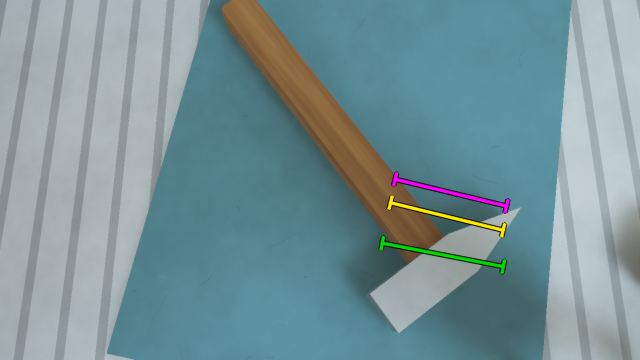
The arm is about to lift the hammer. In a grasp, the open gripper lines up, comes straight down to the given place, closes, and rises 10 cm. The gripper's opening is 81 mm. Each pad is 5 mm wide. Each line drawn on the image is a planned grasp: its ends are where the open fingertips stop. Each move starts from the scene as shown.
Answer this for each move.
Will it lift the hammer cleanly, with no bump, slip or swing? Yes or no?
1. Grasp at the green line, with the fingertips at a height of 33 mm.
No
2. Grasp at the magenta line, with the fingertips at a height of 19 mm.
No
